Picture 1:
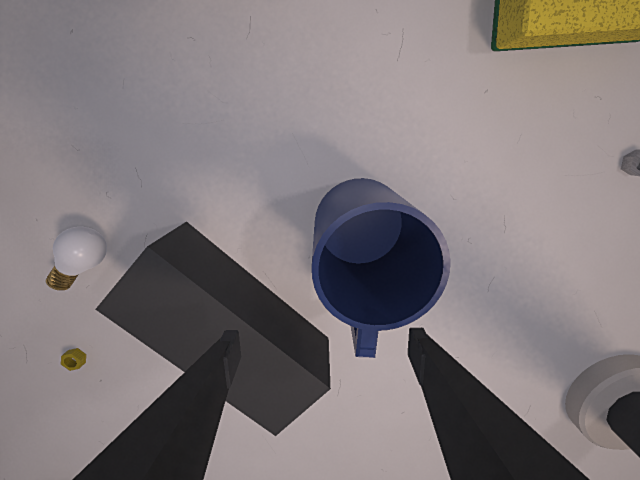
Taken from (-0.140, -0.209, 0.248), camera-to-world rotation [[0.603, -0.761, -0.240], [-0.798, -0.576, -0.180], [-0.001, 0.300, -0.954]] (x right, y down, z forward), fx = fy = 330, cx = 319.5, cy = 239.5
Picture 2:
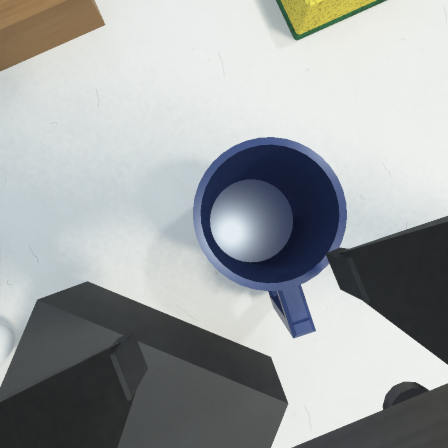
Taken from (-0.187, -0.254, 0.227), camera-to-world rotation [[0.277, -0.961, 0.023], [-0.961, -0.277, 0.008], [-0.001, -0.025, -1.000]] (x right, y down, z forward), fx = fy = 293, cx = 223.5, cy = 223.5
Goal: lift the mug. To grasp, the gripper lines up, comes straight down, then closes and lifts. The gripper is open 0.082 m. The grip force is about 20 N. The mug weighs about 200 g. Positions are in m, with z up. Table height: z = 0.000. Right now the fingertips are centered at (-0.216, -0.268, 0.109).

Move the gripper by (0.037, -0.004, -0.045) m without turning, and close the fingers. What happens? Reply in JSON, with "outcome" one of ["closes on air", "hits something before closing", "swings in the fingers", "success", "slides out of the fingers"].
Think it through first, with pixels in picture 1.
Open fingertips: (297, 259) and (434, 257)
Their height above the table: 0.064 m
Way in: clear.
The fingers overlap it by 0.030 m from their tips.
Width at the pads: 0.069 m
Once gripped, the pads press on it head-on.
Weight: about 200 g
Center of mass: (365, 248), 0.002 m horizontally from the middle of where it's gripped
The pads can hold that.
Answer: {"outcome": "success"}

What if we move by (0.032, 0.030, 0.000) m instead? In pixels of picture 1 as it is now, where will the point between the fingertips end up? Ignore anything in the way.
(313, 259)

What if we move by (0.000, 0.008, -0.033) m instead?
(312, 301)

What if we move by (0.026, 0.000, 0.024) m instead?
(363, 335)

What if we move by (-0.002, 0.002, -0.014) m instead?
(318, 327)

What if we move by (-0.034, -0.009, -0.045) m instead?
(302, 344)

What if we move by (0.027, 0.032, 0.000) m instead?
(303, 265)

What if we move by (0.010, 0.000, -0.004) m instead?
(335, 324)

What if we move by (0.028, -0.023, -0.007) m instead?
(395, 319)
